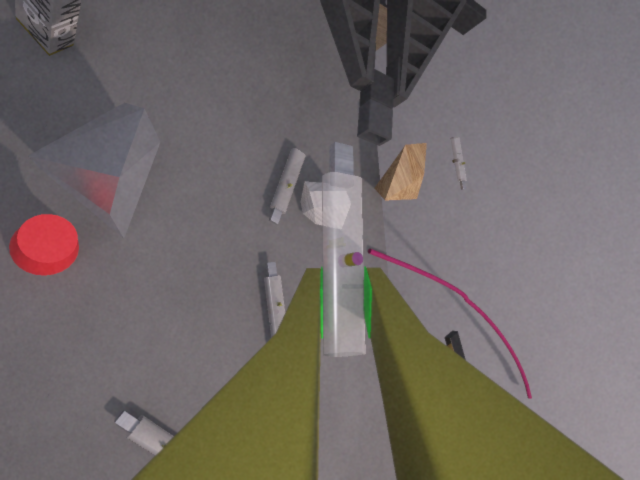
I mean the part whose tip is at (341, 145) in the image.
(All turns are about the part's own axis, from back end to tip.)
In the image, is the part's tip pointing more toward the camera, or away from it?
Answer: away

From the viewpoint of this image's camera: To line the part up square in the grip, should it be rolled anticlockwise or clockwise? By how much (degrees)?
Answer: 31 degrees anticlockwise

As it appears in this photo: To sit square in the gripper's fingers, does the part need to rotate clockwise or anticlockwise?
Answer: anticlockwise
